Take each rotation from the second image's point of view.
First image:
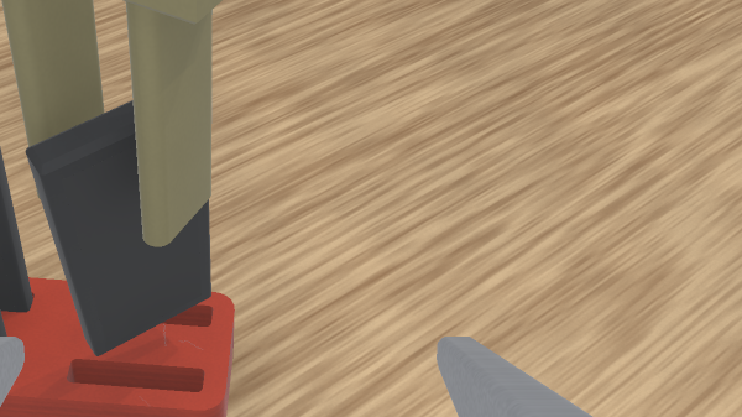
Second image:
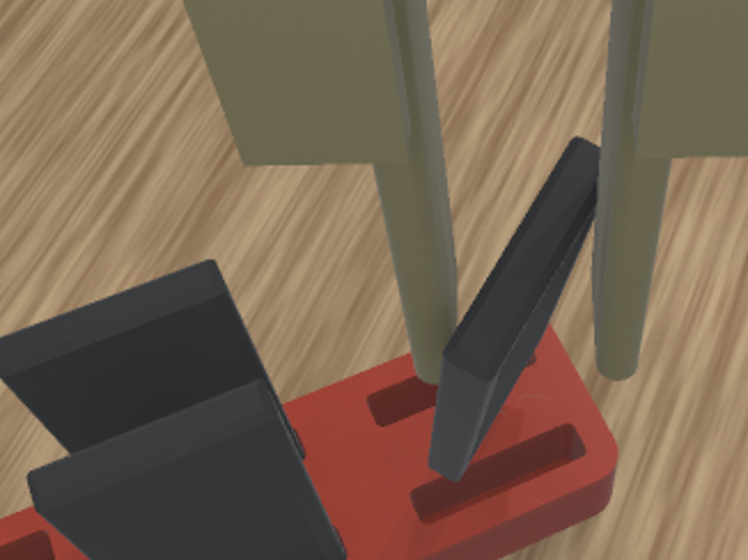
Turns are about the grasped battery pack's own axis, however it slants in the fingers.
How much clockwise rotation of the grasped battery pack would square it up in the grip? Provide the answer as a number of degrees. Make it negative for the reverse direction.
-30

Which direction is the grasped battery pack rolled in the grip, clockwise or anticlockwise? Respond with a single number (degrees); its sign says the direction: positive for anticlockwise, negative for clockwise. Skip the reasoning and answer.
-30

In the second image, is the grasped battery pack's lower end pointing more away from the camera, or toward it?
away
